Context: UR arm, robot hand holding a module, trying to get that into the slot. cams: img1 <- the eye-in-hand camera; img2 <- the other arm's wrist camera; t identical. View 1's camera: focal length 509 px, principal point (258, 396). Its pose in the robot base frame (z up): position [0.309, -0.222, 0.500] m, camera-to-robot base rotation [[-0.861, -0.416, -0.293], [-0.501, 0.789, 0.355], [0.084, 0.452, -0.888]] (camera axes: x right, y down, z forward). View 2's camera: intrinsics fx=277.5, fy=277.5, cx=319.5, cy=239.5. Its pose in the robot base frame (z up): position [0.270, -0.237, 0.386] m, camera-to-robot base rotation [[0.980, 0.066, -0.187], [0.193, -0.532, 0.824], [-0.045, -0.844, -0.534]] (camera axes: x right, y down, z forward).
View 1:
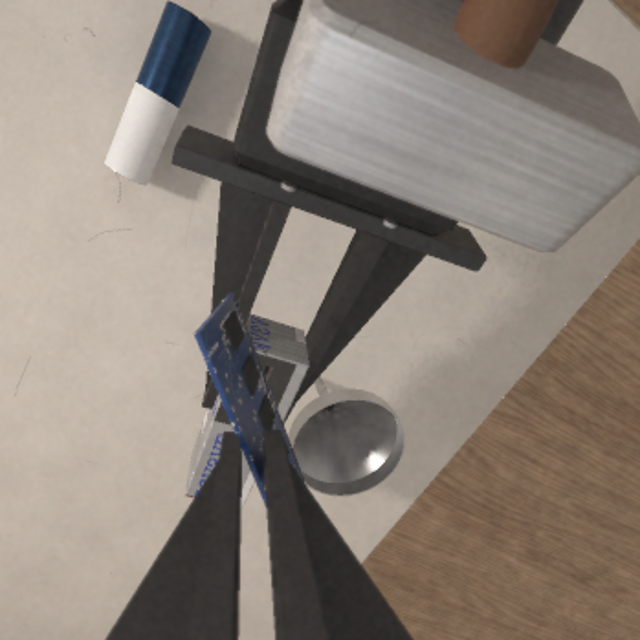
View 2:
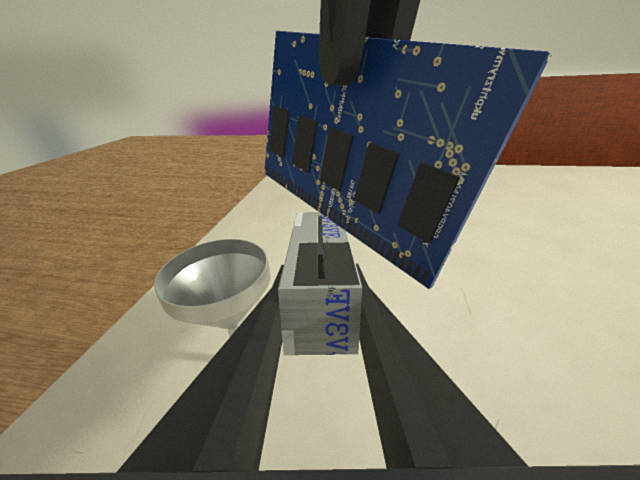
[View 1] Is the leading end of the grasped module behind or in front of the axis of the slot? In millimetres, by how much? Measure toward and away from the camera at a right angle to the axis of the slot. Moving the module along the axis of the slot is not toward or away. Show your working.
View 1: leading end at (269, 393), slot at (240, 436)
View 2: leading end at (326, 216), slot at (320, 238)
Let g be the gap along the axis, d the offset away from view 1's camera, and s the offset to the right in view 1
s ≈ 10.6 mm
In view 1 it looks -15.0 mm out along the axis: 0.64 g + 0.77 d - 0.03 s = -15.0
In view 2 it looks 6.6 mm out along the axis: 0.92 g + 0.36 d - 0.12 s = 6.6
Solving: g = 23.7 mm, d = -38.8 mm
Answer: 38.8 mm in front

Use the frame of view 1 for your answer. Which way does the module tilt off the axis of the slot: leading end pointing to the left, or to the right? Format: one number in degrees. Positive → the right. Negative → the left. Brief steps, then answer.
Leading end at (269, 393)
30 mm back along its center line: (257, 435)
If it were straight, that would be at (271, 452)
The difference has a component of 14.6 px to the left
At about 3.49 px/mm, that's 14.6 / 3.49 = 4.2 mm
Its back end leans asin(4.2 / 30) = 8° that way, so its leading end points to the right
Answer: 8

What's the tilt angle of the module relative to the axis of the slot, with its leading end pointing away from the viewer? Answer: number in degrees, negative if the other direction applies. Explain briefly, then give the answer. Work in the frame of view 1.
If it were straight, the module would be seen about 35° from end-on
It's seen about 24° from end-on
Its back end leans 35 - 24 = 11° toward the viewer, so its leading end points away from the viewer
Answer: 11

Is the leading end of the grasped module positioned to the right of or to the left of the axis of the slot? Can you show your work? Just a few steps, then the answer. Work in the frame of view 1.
Leading end at (269, 393), slot at (240, 436)
Gap along the axis ≈ 24.1 mm
Pushed straight in, it lands at (268, 356)
Its miss has a component of 26.7 px to the right
Scale that way ≈ 2.51 px/mm
Offset = 26.7 / 2.51 = 10.6 mm
Answer: Right

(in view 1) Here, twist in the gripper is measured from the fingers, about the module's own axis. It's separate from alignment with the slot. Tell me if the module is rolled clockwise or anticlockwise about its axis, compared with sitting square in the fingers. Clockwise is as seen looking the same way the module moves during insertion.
Anticlockwise

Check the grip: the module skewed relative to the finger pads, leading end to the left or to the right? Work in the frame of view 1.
Right

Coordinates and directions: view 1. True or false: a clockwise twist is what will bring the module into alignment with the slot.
True

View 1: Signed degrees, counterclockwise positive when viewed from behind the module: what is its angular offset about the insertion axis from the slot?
+40

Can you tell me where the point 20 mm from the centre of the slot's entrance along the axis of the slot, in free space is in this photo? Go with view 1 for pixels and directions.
(238, 470)

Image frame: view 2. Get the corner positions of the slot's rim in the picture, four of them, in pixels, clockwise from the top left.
(317, 215), (321, 215), (324, 277), (317, 277)

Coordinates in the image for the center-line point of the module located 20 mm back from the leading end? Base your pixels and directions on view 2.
(341, 149)

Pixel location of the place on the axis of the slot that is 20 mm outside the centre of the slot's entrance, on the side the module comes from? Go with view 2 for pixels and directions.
(319, 196)

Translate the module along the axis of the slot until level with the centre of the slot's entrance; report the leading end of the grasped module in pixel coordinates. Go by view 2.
(326, 285)

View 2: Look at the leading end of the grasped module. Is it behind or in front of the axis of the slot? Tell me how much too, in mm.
40.8 mm in front

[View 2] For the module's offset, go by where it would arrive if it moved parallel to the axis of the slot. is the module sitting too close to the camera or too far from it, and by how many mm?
too close to the camera, 40.8 mm
